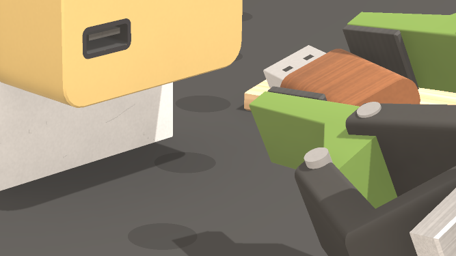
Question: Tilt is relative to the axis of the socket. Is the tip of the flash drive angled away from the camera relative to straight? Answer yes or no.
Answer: yes
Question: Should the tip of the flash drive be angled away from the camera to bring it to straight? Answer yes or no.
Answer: no
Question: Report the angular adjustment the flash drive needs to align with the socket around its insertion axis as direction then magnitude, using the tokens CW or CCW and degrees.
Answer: CW 21
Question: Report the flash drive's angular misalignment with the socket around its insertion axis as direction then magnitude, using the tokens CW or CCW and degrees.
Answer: CCW 21
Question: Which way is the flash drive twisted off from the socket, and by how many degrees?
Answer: Counterclockwise, 21°
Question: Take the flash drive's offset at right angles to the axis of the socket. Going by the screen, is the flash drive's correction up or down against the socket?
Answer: The correction is down on the screen.
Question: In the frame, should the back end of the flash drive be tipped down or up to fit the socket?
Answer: up
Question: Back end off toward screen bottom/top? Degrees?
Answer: Toward screen bottom, 6°
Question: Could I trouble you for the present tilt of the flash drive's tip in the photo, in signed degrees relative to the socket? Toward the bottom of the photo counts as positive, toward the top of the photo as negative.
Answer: -6°
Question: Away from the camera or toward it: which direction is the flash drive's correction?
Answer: Toward the camera.
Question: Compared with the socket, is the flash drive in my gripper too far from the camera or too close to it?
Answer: It's too far from the camera.
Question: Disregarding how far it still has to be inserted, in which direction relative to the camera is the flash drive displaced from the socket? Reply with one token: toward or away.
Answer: away
